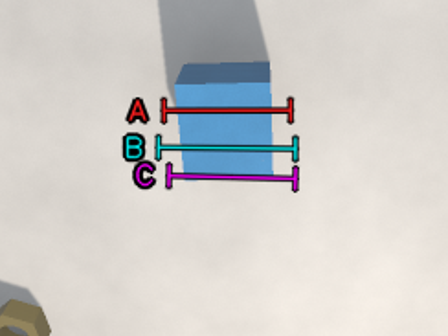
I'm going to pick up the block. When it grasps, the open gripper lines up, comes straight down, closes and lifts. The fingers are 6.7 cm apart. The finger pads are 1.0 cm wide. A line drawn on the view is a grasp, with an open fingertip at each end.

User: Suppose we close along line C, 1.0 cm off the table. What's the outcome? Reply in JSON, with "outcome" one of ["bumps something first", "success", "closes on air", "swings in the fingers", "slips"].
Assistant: {"outcome": "closes on air"}
